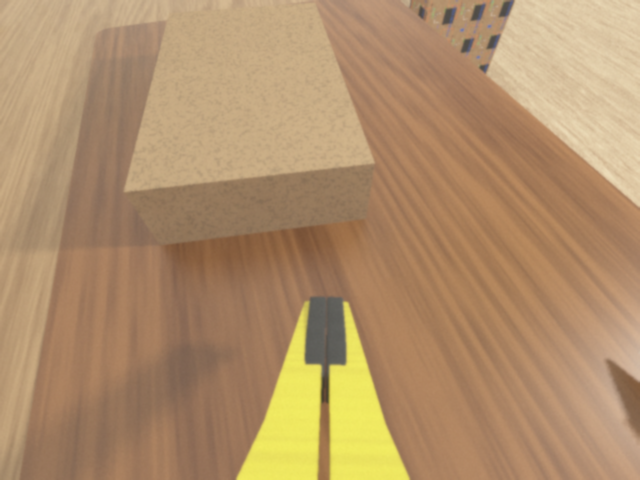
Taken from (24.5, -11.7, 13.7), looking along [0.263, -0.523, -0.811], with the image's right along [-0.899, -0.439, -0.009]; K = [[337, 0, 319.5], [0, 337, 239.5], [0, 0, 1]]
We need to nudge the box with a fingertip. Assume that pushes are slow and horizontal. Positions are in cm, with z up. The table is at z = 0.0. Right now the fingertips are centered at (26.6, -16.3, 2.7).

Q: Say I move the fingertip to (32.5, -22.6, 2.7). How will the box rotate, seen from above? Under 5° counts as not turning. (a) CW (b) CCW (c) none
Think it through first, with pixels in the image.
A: The push goes from (326, 307) to (273, 153).
In the image, it goes mostly up.
The center of mass is at (252, 100). Projected to the push's height, it's at (250, 88).
The push's line passes through the center of mass.
Pushing up, through the center of mass, slides it with almost no turn.
Answer: c

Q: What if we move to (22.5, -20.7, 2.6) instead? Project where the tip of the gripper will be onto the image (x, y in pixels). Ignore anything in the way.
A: (469, 256)

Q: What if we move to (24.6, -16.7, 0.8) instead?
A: (376, 341)

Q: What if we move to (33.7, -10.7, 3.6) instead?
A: (31, 356)
